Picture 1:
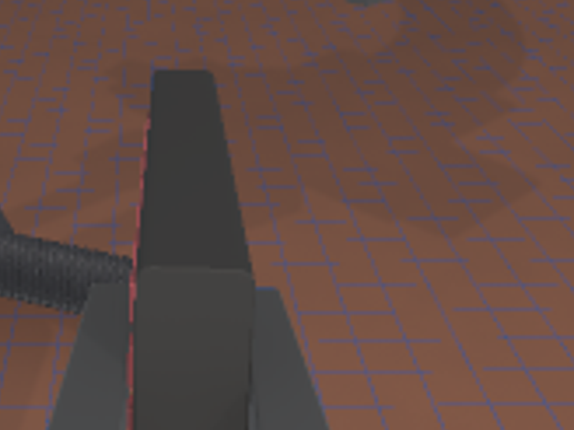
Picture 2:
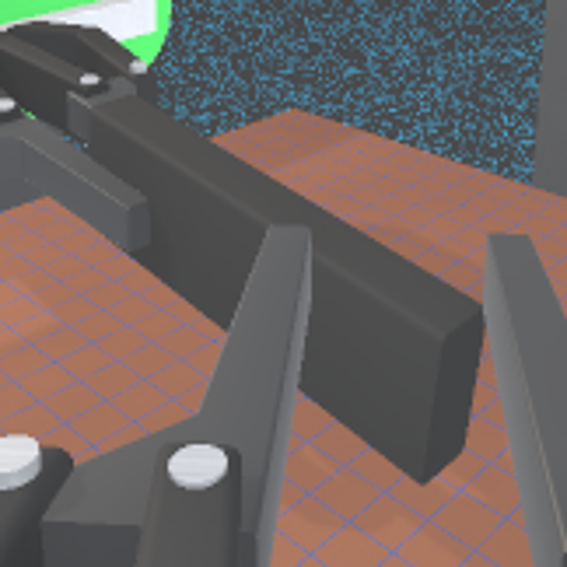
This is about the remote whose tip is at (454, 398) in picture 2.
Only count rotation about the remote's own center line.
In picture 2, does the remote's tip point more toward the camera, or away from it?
toward

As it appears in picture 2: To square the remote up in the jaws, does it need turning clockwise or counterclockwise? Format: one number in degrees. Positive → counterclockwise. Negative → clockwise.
0
